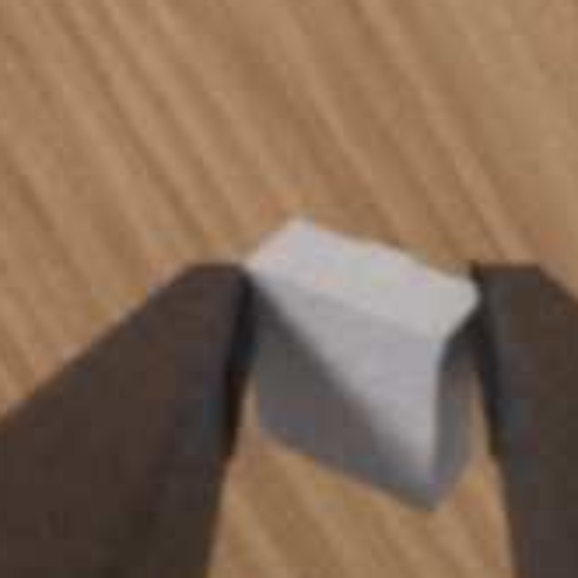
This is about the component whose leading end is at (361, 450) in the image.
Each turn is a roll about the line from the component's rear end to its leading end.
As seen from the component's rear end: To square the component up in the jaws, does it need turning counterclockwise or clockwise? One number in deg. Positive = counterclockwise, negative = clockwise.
31
